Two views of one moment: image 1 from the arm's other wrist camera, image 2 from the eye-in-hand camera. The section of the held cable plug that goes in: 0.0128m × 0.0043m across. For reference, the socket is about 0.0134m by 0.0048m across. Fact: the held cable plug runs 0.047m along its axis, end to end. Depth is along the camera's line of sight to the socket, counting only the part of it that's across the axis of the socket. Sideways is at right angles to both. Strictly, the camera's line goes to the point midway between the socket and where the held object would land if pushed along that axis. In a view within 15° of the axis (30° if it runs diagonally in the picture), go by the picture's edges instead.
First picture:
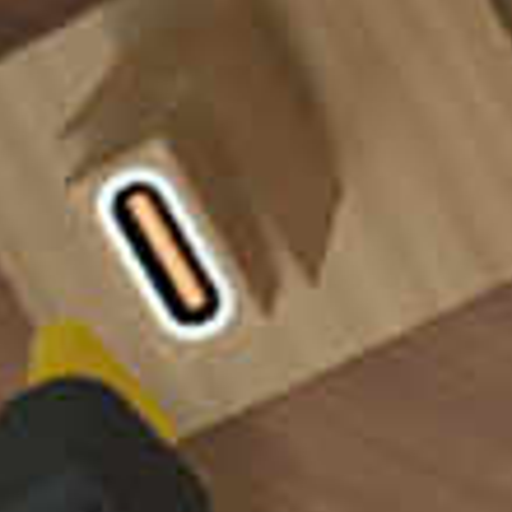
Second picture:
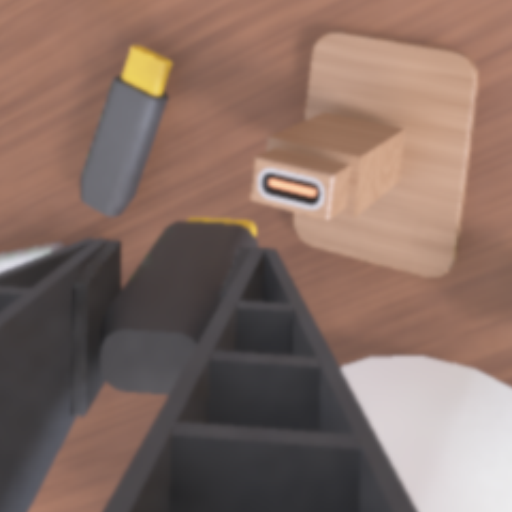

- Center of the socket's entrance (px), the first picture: [165, 254]
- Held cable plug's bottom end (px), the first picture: [103, 384]
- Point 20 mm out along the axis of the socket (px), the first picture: [126, 332]
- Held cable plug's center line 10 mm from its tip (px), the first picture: [100, 471]
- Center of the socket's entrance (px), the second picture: [290, 188]
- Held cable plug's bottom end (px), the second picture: [220, 230]
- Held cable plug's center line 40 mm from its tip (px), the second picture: [164, 337]
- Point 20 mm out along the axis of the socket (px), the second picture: [248, 214]
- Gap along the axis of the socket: 32 mm
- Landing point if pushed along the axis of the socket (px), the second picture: [290, 187]
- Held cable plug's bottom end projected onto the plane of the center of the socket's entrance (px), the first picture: [167, 253]
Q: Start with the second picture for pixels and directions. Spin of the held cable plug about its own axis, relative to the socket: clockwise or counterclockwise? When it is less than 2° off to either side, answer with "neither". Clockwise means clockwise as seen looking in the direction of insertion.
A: Counterclockwise
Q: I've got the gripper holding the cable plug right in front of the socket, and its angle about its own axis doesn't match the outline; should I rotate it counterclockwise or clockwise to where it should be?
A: Rotate it 5° clockwise.
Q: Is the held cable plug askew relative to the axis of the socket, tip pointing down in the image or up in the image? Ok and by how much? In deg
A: Up, 12°
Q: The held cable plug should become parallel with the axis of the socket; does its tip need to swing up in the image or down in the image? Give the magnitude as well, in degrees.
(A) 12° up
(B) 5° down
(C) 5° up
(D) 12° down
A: D
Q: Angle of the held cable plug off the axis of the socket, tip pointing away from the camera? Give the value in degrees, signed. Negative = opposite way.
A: 13
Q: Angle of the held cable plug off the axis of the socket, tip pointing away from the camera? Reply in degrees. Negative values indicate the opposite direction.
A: 13
